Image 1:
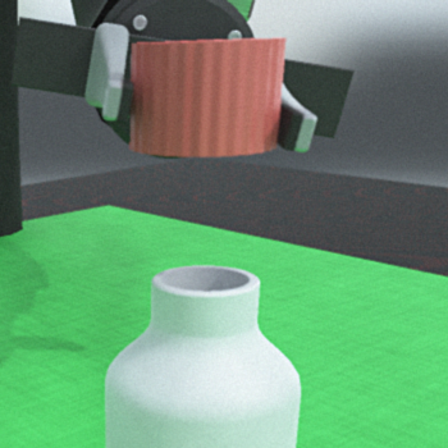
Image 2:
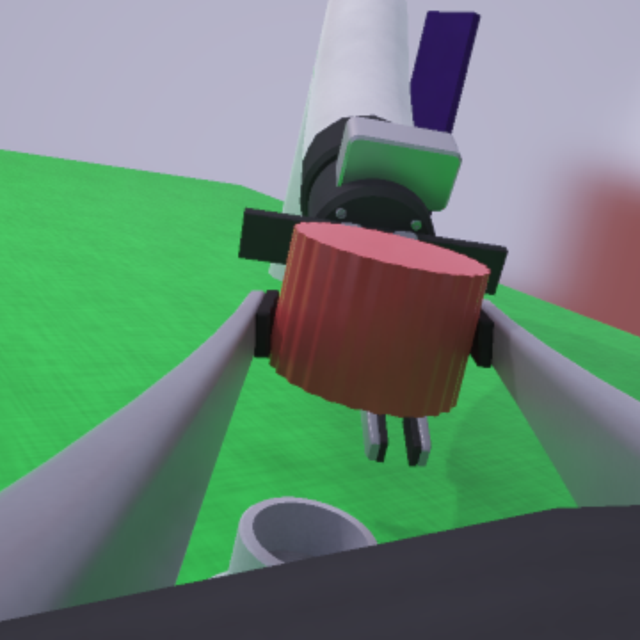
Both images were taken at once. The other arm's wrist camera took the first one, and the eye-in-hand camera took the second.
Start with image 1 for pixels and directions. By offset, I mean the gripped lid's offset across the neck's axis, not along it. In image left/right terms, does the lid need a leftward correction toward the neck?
No

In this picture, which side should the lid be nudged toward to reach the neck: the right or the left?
It should be nudged toward the right.
